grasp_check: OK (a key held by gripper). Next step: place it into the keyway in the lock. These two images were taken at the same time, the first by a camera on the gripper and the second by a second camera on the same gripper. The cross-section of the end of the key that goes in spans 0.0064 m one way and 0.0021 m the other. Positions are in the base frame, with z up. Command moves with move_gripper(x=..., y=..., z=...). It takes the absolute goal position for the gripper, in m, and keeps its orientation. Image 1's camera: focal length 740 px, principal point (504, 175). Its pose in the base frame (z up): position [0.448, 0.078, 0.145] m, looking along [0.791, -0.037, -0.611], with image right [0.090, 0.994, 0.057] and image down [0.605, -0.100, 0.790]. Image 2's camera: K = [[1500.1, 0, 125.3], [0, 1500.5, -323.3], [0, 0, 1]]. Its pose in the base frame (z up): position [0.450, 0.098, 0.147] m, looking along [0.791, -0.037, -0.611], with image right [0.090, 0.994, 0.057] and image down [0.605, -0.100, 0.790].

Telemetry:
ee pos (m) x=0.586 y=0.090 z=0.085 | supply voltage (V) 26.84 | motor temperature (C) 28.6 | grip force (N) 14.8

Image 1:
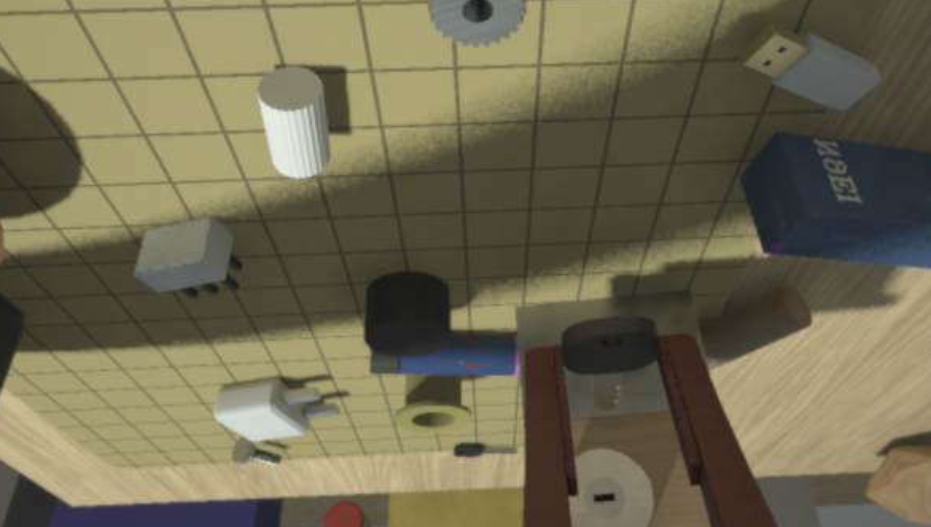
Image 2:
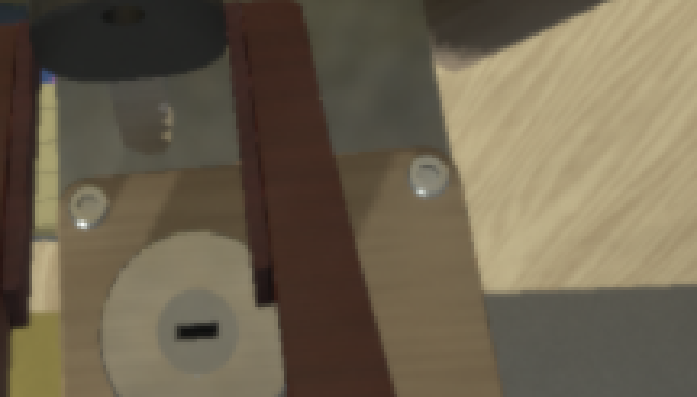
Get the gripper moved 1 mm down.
move_gripper(x=0.586, y=0.090, z=0.084)

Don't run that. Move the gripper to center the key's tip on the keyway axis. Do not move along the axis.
move_gripper(x=0.586, y=0.090, z=0.085)
